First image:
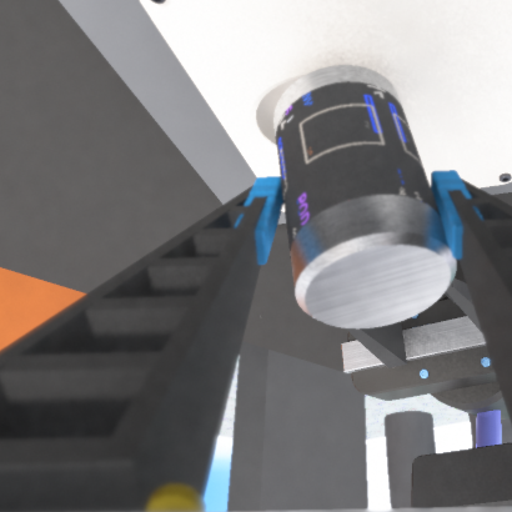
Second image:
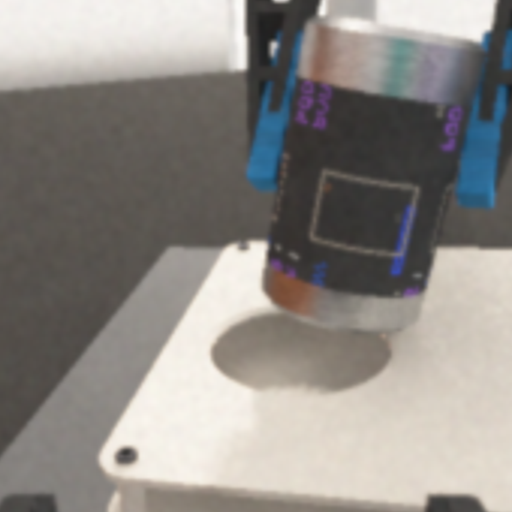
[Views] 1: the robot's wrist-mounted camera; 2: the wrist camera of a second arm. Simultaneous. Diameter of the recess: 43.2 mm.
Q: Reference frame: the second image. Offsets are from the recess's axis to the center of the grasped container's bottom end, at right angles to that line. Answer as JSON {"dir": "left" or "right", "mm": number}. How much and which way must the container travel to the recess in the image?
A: {"dir": "left", "mm": 9.2}
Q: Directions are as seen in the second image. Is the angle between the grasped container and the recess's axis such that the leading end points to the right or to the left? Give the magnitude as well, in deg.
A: Left, 11 degrees
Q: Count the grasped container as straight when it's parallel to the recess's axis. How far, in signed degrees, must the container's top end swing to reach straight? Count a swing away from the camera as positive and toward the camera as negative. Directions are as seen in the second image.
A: -6°
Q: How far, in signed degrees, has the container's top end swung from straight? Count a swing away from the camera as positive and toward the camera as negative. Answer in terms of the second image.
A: +6°
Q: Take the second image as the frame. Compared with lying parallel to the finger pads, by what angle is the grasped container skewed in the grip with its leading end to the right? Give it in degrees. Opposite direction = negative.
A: -9
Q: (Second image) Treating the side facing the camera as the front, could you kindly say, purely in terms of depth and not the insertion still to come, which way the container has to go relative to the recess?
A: Toward the front
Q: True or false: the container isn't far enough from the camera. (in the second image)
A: False
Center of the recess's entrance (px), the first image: (320, 123)
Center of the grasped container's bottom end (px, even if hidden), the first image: (336, 113)
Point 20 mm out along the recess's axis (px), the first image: (320, 173)
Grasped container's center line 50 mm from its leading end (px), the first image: (366, 241)
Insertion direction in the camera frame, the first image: [-0.01, -0.83, 0.55]
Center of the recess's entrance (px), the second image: (299, 344)
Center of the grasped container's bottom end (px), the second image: (337, 305)
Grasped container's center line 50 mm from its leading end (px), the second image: (382, 97)
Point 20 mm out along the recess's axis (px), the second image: (298, 266)
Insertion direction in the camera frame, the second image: [0.05, 0.91, 0.42]
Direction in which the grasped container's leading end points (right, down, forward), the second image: [-0.16, 0.93, 0.34]
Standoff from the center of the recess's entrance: 5.8 mm
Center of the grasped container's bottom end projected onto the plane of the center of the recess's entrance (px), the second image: (337, 326)
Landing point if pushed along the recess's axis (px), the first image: (336, 98)
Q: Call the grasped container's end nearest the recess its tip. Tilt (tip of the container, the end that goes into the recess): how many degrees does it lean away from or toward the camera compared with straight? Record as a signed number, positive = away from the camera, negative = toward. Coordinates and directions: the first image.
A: 9°
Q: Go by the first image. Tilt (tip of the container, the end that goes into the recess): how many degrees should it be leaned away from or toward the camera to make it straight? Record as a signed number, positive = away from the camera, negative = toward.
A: -9°
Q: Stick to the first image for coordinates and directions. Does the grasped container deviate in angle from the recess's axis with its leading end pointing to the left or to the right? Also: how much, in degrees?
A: Left, 8 degrees
